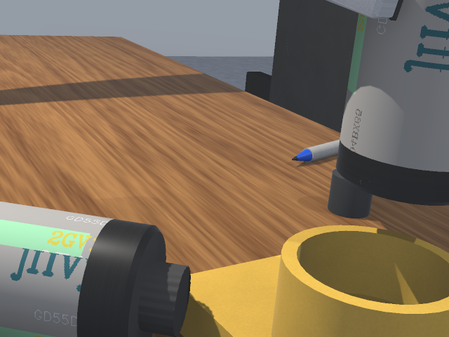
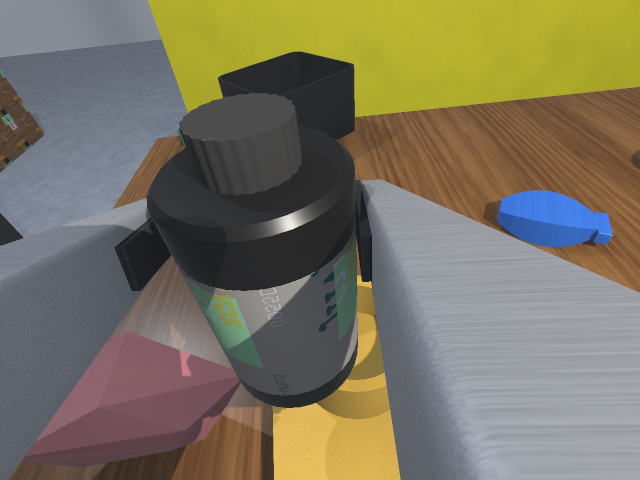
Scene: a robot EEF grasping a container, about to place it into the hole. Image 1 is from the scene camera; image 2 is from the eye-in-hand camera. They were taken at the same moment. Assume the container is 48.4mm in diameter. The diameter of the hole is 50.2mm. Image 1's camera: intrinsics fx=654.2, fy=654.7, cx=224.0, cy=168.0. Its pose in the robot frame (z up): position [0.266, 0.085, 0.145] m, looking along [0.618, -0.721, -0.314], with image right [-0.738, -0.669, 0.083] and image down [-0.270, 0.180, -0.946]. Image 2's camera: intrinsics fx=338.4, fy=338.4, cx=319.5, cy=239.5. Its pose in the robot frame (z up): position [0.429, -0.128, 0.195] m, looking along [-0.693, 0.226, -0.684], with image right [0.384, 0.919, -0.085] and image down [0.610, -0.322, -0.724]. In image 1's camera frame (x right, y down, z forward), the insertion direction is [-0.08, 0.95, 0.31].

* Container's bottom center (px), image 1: [404, 180]
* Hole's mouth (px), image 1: [376, 263]
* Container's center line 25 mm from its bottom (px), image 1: [418, 110]
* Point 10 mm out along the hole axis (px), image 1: [381, 234]
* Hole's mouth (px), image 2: [353, 327]
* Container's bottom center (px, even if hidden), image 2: [296, 346]
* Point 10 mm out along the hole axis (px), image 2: [353, 315]
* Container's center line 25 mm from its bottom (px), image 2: [286, 308]
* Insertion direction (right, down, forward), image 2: [0.09, 0.72, 0.68]
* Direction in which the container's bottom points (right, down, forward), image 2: [0.08, 0.73, 0.67]
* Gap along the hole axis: 19 mm
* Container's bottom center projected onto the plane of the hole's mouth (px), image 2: [302, 368]
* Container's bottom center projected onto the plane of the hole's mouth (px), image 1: [395, 231]
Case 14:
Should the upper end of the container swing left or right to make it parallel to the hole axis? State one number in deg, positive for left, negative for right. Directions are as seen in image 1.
0
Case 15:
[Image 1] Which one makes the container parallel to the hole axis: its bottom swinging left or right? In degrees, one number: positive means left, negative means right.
0
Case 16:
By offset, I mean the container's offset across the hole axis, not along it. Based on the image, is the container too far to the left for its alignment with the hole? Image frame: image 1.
No
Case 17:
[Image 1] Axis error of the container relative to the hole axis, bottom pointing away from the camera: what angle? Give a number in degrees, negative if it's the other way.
1
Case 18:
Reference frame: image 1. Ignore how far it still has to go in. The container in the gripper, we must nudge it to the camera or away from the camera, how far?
To the camera, 30 mm.
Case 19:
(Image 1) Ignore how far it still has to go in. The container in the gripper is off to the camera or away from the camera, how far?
Away from the camera, 30 mm.
